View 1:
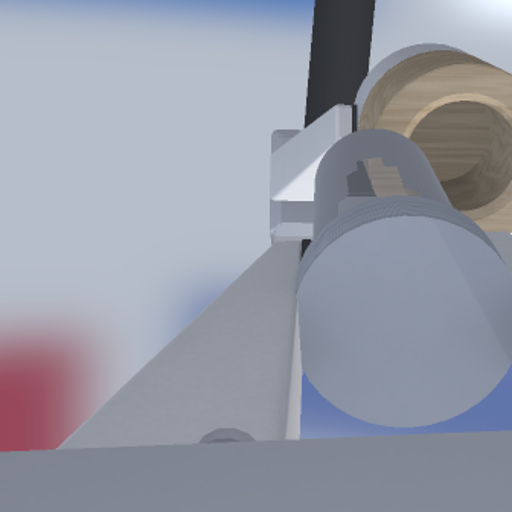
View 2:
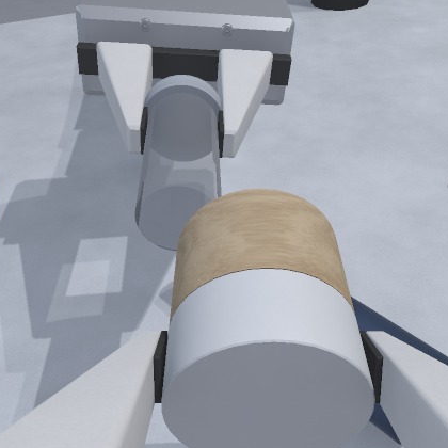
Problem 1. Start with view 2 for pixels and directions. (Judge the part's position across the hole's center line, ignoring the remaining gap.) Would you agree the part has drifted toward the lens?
Yes
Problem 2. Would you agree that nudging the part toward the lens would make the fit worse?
Yes
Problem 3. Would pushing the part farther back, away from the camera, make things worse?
No
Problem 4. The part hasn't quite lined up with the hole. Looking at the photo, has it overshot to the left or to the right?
It has overshot to the left.
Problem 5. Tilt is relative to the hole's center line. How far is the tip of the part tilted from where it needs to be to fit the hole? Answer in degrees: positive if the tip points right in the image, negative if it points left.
+2°
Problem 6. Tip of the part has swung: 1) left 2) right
2
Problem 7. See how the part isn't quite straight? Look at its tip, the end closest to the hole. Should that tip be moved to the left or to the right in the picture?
Left
